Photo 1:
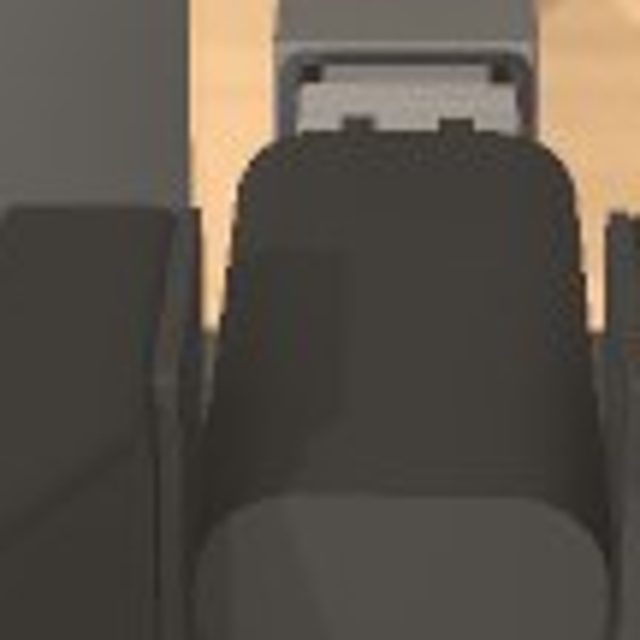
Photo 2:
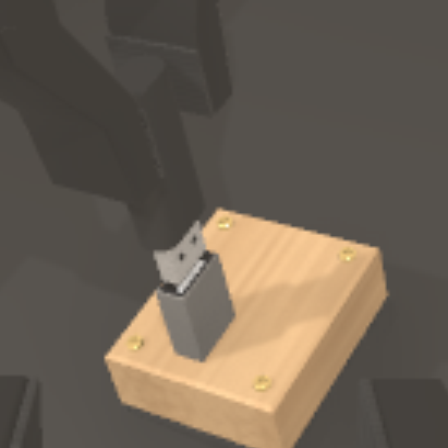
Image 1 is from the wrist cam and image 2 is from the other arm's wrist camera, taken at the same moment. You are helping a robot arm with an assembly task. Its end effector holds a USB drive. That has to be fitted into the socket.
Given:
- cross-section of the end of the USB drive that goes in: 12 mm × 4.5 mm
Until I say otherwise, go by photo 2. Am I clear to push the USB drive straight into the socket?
Yes. It's lined up and straight, so slide it straight in.
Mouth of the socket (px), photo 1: [406, 106]
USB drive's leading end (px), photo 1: [408, 120]
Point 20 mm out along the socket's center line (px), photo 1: [404, 261]
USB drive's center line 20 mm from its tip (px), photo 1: [405, 278]
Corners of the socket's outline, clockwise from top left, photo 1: [295, 64], [517, 66], [515, 147], [295, 146]
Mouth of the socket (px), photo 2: [186, 271]
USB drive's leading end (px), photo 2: [184, 264]
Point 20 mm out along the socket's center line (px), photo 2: [166, 203]
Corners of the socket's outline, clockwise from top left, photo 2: [191, 249], [210, 255], [181, 294], [162, 288]
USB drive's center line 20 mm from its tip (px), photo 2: [164, 196]
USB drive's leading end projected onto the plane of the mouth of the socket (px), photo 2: [186, 271]
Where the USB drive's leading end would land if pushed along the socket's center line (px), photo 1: [408, 106]
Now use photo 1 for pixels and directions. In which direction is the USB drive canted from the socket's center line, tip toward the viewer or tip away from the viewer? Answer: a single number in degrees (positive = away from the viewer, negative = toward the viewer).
0
